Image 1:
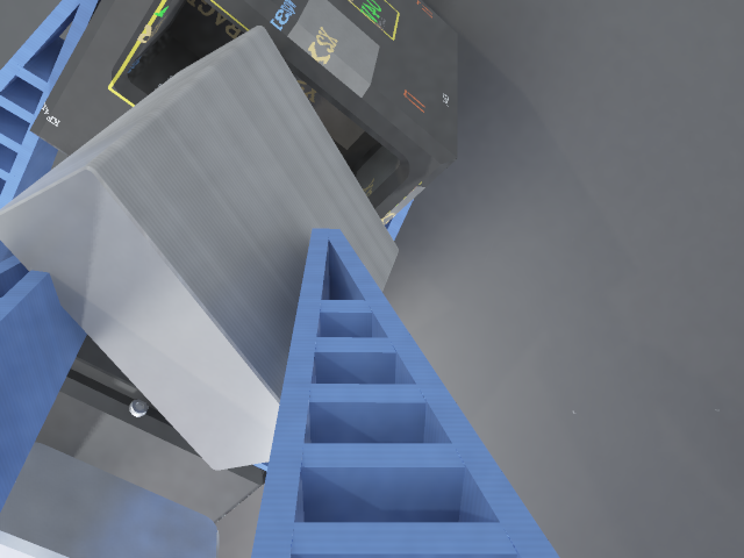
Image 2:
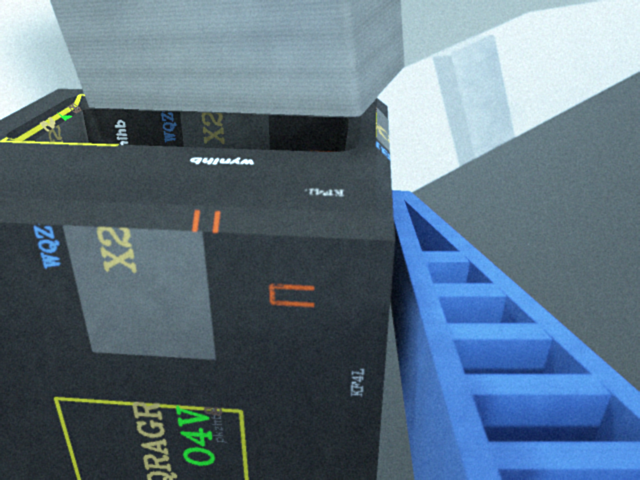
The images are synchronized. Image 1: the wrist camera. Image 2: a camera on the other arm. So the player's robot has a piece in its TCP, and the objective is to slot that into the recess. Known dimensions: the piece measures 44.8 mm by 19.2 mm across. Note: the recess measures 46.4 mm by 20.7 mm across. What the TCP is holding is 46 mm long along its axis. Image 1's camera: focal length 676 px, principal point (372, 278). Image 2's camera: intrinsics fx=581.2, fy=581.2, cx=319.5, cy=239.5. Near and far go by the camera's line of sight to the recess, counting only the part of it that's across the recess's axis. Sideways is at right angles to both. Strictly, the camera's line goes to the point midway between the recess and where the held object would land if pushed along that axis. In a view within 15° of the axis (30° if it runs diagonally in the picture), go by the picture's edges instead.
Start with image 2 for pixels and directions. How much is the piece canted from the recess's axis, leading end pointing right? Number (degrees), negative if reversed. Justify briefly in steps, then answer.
Leading end at (242, 88)
10 mm back along its center line: (227, 19)
If it were straight, that would be at (238, 17)
The difference has a component of 11.1 px left
At about 7.19 px/mm, that's 11.1 / 7.19 = 1.5 mm
Its back end leans asin(1.5 / 10) = 9° that way, so its leading end points right
=> 9
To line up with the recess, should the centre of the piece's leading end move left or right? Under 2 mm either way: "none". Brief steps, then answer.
Leading end at (242, 88), recess at (197, 119)
Gap along the axis ≈ 5.0 mm
Pushed straight in, it lands at (244, 121)
Its miss has a component of 47.3 px right
Scale that way ≈ 6.59 px/mm
Offset = 47.3 / 6.59 = 7.2 mm
=> left
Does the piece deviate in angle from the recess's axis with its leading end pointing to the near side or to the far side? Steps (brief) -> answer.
Leading end at (242, 88)
10 mm back along its center line: (227, 19)
If it were straight, that would be at (238, 17)
The difference has a component of 0.6 px to the near side
At about 1.1 px/mm, that's 0.6 / 1.1 = 0.5 mm
Its back end leans asin(0.5 / 10) = 3° that way, so its leading end points to the far side
=> far side
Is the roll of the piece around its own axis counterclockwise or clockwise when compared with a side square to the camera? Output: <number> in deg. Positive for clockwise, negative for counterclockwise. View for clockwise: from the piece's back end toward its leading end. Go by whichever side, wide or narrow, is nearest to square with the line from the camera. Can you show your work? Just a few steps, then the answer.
Across its leading end, its midline runs from (127, 86) to (385, 90)
Square to the camera, that would run from (91, 118) to (387, 60)
So it's rolled about 34° clockwise
=> 34
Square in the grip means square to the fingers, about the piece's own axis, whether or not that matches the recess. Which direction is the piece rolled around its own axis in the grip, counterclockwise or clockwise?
counterclockwise
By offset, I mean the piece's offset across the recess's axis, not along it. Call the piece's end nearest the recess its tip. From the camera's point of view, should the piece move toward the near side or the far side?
Toward the far side.
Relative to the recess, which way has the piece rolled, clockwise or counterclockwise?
clockwise
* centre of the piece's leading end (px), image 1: (292, 166)
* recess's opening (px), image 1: (264, 126)
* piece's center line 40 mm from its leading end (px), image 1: (185, 313)
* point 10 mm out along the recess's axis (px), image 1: (250, 154)
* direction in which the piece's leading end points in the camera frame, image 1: [0.26, -0.60, 0.76]
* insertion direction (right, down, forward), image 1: [0.10, -0.63, 0.77]
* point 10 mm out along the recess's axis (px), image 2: (190, 52)
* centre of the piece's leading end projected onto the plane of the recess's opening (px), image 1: (298, 152)
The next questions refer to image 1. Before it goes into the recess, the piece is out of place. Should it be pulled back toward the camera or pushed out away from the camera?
Pulled back
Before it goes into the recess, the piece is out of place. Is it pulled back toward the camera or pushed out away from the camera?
Pushed out
